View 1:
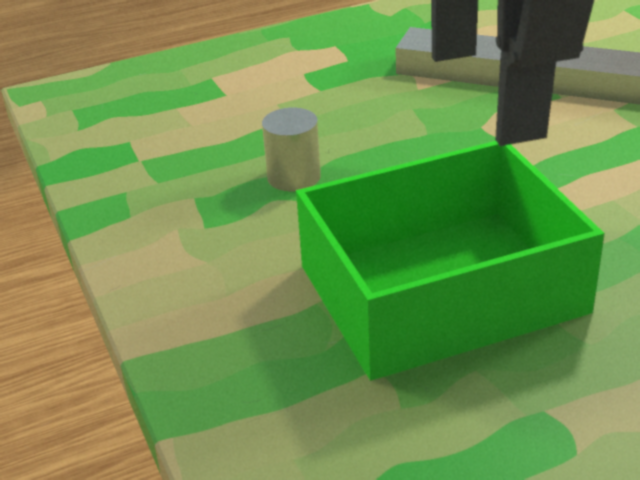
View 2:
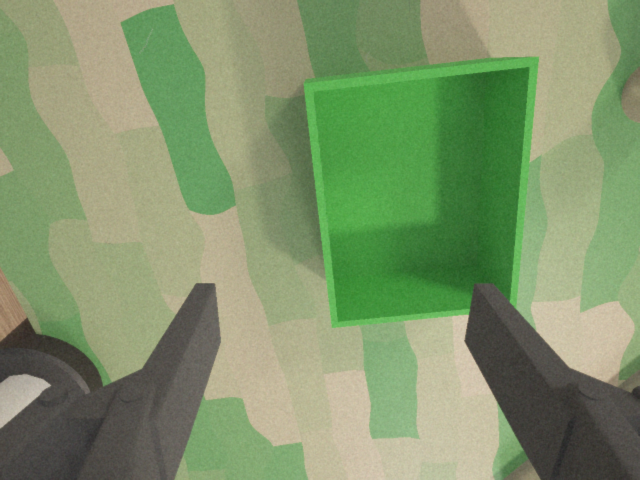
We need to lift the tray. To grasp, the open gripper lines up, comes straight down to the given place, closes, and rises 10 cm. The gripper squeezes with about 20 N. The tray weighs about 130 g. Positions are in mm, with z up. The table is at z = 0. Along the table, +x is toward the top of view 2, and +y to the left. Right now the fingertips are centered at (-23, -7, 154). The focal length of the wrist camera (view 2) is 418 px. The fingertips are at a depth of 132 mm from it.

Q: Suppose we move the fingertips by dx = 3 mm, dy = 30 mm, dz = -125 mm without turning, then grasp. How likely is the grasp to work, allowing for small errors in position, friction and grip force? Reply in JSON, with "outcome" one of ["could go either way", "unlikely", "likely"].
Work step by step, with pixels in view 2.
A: Open fingertips: (210, 191) and (345, 191)
Their height above the table: 29 mm
Way in: clear.
The fingers overlap it by 28 mm from their tips.
Width at the pads: 5 mm
Once gripped, the pads press on it head-on.
Weight: about 130 g
Center of mass: (408, 190), 53 mm horizontally from the middle of where it's gripped
The pads can hold that.
Answer: {"outcome": "likely"}

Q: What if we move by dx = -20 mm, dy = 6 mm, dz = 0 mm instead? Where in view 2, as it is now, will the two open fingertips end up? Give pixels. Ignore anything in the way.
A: (206, 364) and (443, 363)

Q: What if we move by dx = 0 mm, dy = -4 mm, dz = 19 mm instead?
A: (217, 351) and (504, 350)

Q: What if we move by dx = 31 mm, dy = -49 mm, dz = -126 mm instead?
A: (346, 142) and (486, 143)

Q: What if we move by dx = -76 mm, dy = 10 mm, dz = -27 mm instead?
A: (225, 426) and (402, 425)

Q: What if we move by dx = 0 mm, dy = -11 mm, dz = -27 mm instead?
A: (263, 273) and (473, 273)

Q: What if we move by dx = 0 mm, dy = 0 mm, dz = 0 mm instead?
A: (218, 313) and (468, 313)

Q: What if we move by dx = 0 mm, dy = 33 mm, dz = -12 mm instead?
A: (127, 294) and (360, 294)
